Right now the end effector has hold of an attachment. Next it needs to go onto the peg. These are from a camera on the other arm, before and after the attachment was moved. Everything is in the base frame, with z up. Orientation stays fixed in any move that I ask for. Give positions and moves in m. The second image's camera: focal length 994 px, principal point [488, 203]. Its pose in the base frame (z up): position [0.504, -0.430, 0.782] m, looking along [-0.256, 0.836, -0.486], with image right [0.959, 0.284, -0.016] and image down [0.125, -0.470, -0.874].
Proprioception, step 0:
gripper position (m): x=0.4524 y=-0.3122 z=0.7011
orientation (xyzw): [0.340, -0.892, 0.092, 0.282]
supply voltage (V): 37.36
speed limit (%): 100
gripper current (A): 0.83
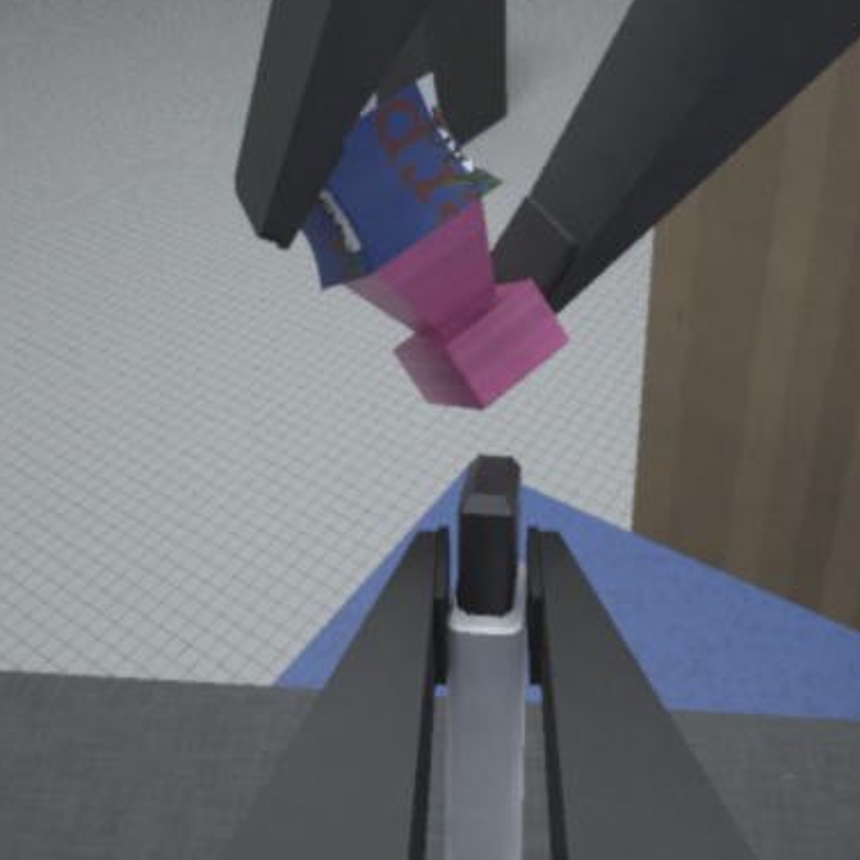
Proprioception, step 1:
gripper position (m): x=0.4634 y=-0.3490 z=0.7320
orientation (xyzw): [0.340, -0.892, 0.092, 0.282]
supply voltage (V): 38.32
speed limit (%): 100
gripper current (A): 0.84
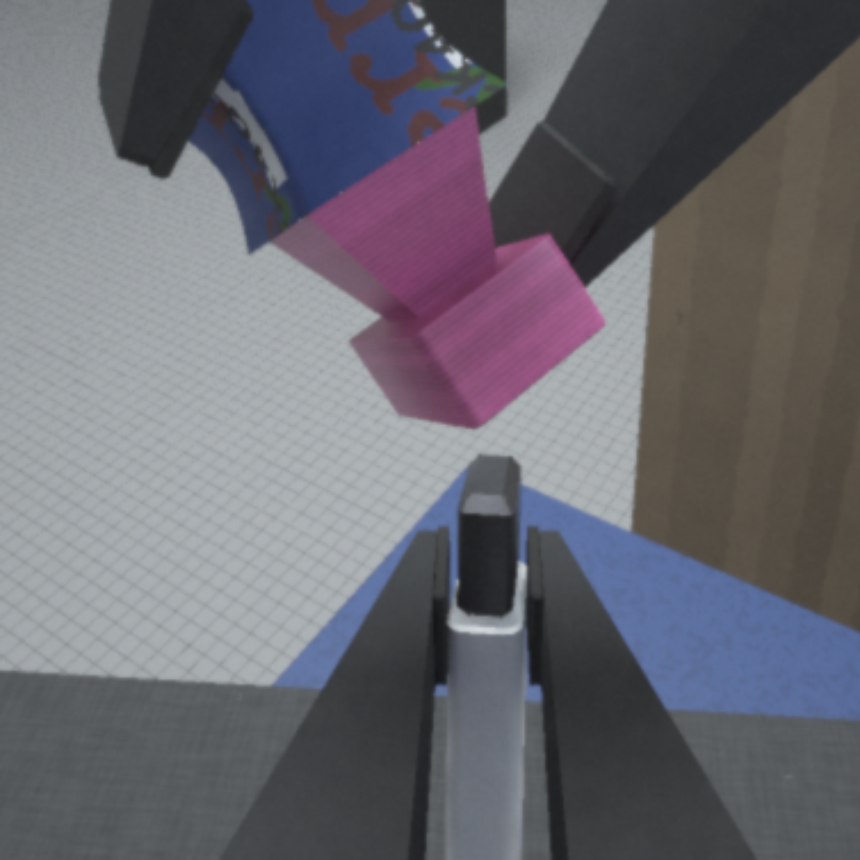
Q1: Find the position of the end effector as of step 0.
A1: x=0.4524 y=-0.3122 z=0.7011
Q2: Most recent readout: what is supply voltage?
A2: 38.32 V
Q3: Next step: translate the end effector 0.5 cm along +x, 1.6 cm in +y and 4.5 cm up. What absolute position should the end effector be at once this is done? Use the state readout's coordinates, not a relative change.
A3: x=0.4684 y=-0.3330 z=0.7770
